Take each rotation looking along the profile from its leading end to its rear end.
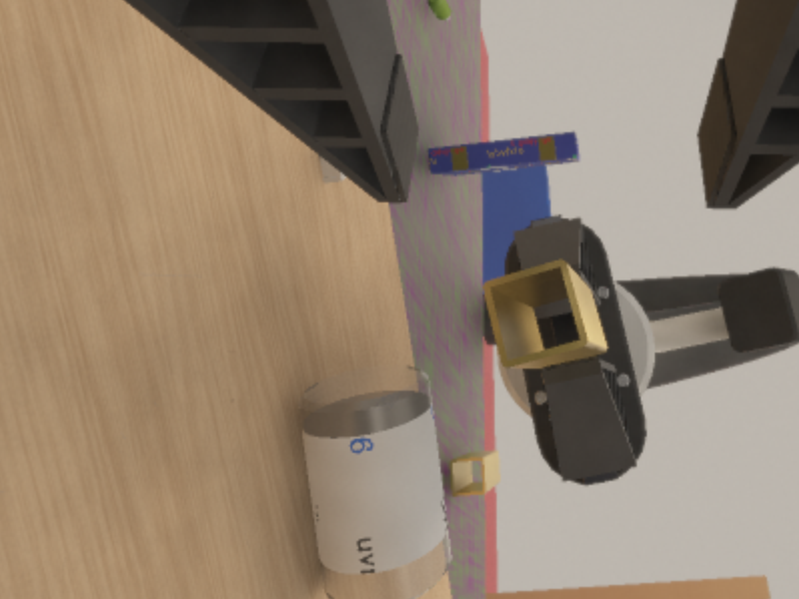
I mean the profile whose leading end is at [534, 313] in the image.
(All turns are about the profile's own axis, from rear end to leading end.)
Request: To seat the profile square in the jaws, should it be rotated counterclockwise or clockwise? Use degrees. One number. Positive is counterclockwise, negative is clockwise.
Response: -3
